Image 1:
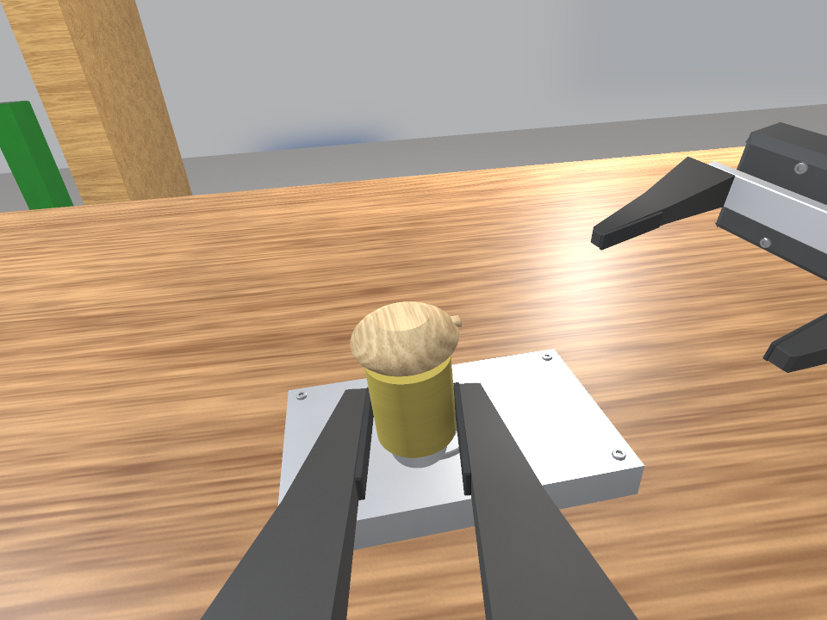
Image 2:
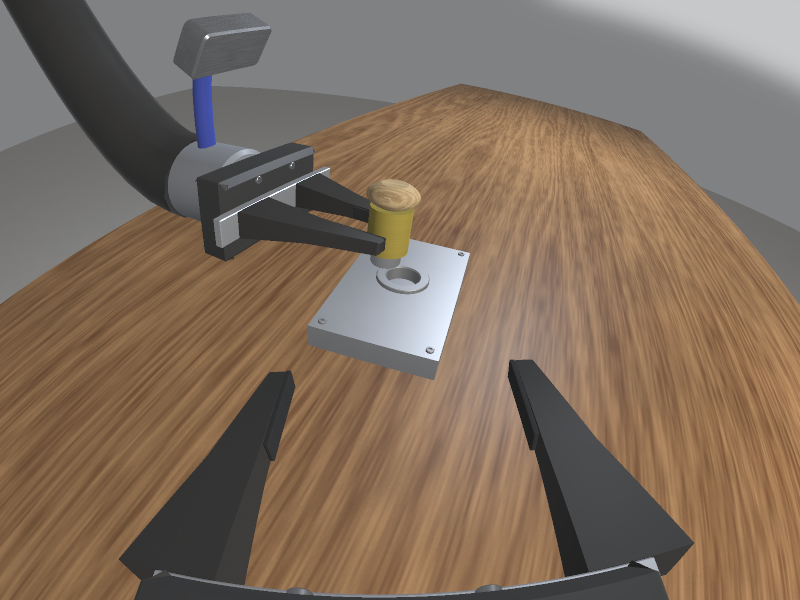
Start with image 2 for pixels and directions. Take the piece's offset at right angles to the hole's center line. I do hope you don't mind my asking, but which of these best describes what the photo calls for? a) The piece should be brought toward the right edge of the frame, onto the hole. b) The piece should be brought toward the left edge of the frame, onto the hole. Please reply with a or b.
a
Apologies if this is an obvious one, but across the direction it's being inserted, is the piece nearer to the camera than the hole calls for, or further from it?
further
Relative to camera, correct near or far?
Near
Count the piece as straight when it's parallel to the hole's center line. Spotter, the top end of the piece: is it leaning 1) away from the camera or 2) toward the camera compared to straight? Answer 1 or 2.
1
